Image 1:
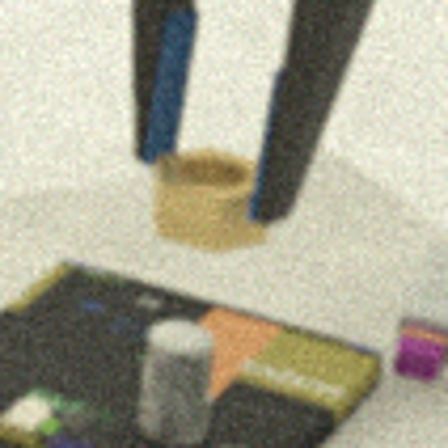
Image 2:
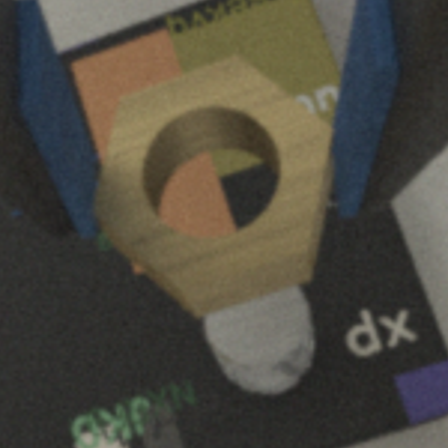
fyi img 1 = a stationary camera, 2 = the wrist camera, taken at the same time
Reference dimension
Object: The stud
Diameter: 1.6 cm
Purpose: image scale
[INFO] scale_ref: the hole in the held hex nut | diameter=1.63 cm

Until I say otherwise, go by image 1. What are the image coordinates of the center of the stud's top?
[181, 336]
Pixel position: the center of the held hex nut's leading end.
[208, 226]
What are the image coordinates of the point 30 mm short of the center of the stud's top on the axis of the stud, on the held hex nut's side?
[192, 218]
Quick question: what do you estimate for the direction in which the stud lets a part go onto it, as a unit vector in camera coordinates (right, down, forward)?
[-0.05, 0.95, 0.31]
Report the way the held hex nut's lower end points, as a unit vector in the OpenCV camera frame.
[-0.06, 0.95, 0.31]
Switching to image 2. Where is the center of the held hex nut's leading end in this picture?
[222, 208]
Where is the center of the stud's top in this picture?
[255, 316]
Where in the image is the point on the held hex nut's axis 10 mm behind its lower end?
[213, 181]
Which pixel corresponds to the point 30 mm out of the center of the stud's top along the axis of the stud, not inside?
[236, 262]
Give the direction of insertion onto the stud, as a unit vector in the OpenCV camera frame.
[0.20, 0.24, 0.95]
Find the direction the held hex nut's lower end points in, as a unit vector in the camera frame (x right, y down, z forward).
[0.20, 0.25, 0.95]
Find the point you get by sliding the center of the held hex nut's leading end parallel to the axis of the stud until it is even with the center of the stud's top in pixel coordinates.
[239, 260]
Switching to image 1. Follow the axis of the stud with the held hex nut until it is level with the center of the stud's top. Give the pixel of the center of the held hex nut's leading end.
[199, 322]
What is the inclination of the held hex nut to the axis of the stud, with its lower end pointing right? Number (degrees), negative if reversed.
-0.2
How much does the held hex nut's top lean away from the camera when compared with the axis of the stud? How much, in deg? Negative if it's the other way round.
0.3
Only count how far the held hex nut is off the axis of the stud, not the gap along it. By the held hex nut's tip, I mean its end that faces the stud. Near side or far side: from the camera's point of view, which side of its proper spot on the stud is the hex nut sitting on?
Far side
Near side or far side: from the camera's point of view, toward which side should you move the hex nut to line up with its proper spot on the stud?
Near side
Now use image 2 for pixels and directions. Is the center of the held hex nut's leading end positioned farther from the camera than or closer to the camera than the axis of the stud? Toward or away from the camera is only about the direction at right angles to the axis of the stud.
Farther
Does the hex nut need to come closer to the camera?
Yes.
